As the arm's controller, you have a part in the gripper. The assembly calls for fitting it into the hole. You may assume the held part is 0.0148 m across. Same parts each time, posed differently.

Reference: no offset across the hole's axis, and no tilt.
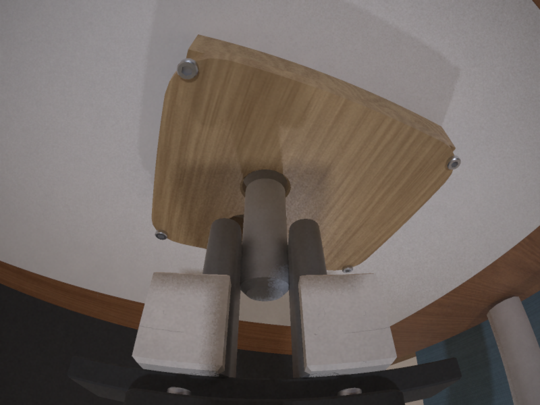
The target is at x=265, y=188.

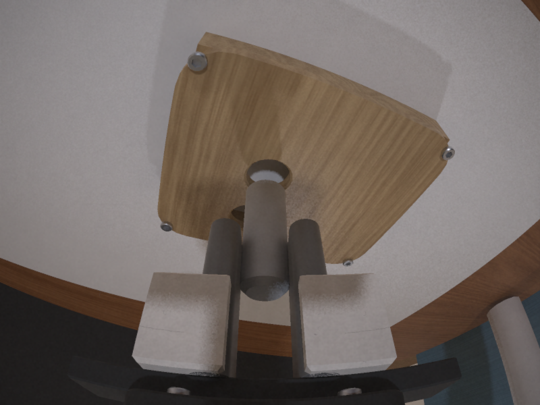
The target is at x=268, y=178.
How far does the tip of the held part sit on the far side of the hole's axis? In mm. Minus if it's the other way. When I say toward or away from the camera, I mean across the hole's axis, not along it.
0
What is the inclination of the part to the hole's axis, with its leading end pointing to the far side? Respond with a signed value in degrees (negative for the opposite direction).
0

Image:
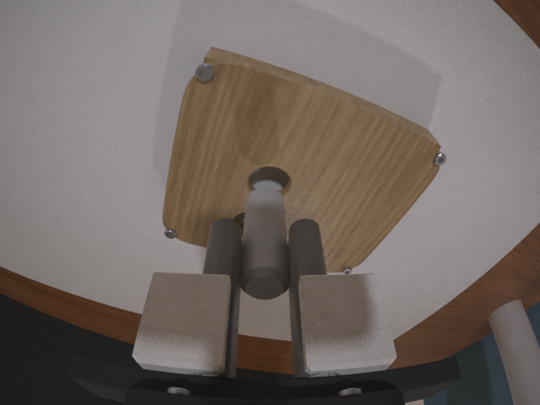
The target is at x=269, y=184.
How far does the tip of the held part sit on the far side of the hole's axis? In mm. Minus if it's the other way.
-1
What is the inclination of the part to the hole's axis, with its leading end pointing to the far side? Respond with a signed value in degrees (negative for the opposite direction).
6

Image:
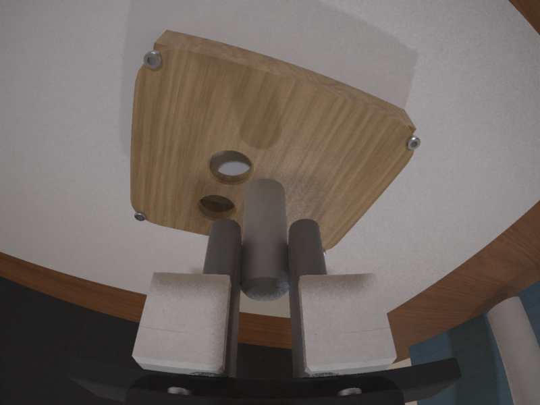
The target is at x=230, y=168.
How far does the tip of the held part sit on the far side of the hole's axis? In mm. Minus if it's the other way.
-2
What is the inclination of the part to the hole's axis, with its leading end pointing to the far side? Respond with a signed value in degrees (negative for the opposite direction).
0

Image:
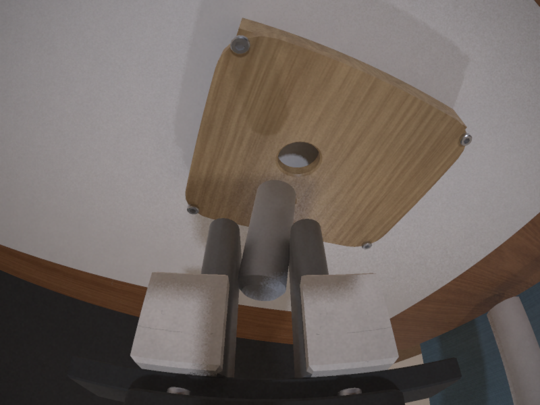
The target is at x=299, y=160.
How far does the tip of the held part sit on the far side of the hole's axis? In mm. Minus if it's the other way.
1
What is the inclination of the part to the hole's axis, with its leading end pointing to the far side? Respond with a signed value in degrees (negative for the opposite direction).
3

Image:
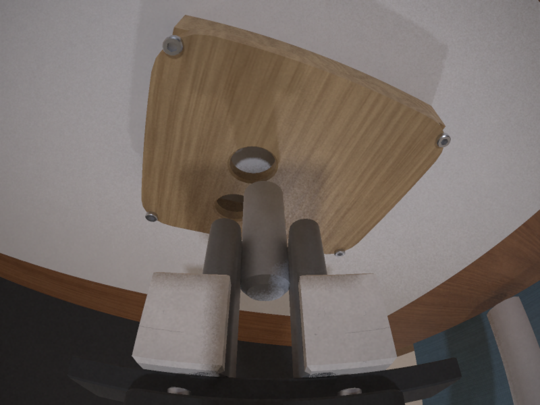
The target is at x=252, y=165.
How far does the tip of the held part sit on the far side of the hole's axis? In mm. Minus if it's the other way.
7
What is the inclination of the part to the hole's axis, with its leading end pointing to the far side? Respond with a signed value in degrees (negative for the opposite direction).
5

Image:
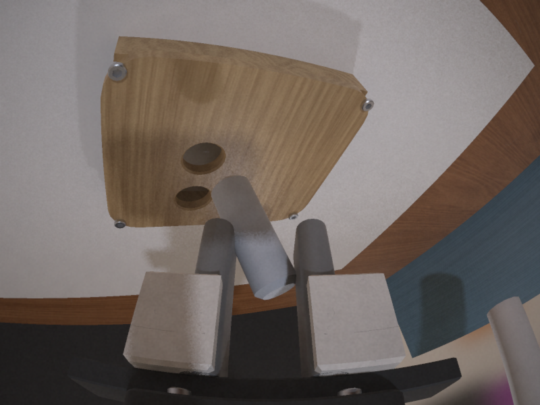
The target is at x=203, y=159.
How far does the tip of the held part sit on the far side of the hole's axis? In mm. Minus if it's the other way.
-6
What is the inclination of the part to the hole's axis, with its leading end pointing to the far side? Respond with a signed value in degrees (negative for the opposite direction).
-4

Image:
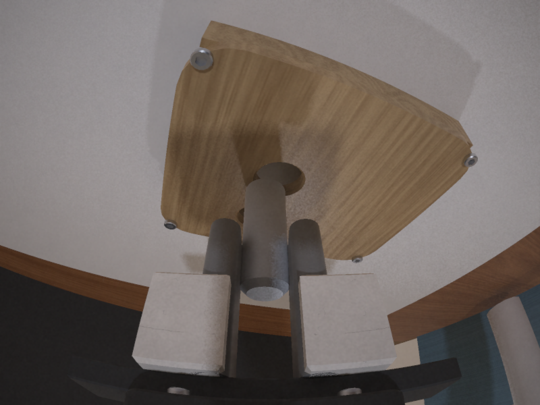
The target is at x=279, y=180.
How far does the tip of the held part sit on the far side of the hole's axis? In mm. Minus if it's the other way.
4
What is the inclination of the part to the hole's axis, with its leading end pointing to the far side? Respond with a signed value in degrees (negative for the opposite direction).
4
